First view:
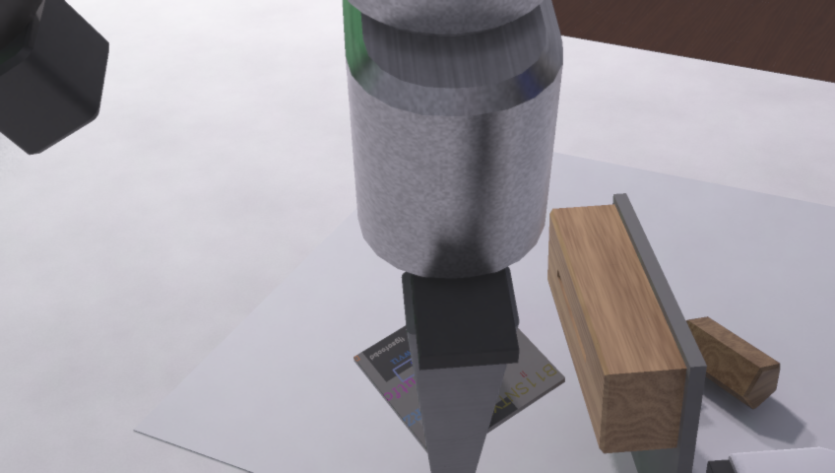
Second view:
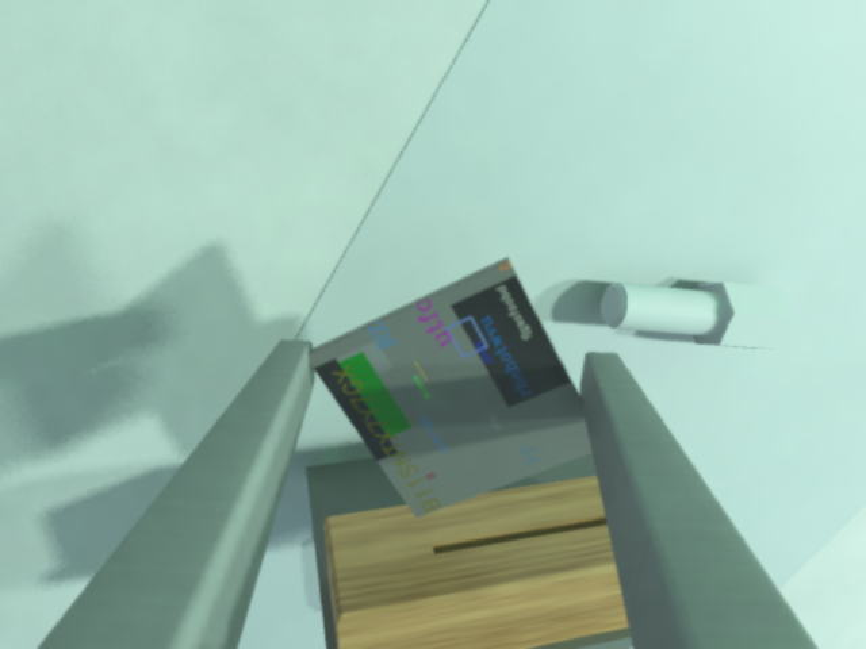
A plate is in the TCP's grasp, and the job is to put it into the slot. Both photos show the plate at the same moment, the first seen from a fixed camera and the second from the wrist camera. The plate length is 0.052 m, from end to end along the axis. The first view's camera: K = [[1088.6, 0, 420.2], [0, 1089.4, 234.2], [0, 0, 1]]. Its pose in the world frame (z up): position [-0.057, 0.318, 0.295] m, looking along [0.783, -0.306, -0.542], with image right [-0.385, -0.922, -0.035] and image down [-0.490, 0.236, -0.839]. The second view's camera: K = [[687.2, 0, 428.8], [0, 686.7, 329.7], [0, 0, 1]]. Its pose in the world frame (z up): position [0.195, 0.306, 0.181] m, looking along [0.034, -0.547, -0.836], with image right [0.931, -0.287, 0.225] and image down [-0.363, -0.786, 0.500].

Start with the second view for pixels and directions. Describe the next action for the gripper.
Swing the plate's tail end 30° right, pivoting on its leading end. Turn it 16° counterclockwise, as seen from its tail end. Move the plate 6.7 mm right and 3.1 mm away from the camera. Then push it straight in.
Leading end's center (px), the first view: (519, 330)
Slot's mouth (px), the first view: (570, 313)
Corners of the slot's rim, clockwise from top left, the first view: (557, 268), (586, 355), (585, 363), (557, 276)
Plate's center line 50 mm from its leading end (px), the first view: (397, 407)
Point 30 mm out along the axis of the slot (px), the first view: (485, 320)
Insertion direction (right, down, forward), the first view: [1.00, -0.07, 0.05]
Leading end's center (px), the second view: (507, 481)
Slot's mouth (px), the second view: (528, 532)
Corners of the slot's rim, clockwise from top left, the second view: (431, 543), (615, 512), (621, 522), (434, 554)
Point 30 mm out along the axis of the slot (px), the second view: (540, 442)
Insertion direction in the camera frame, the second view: [-0.02, 0.86, 0.51]
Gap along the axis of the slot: 19.3 mm
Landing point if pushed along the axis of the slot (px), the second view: (501, 537)
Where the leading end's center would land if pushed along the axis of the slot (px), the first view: (575, 326)

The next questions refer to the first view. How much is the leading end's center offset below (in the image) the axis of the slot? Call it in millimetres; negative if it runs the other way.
+4.4
